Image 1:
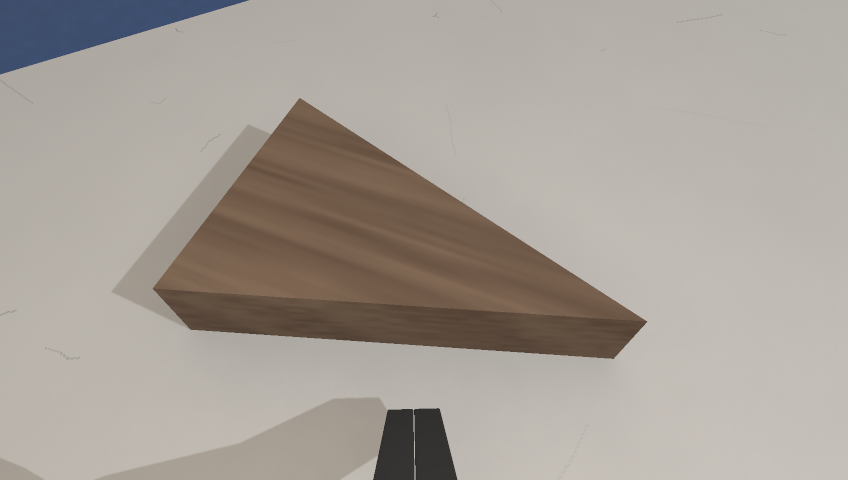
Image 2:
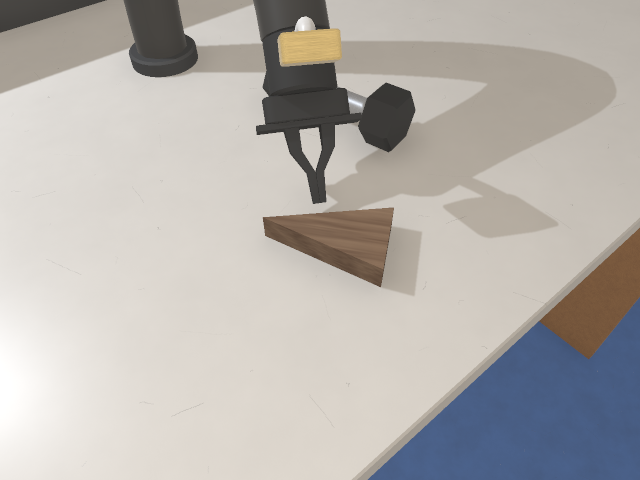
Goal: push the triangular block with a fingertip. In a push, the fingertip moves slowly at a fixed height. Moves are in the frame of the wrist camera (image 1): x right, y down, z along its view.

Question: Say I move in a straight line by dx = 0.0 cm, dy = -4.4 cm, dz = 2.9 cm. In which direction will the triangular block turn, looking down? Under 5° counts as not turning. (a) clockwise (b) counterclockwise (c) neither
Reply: b
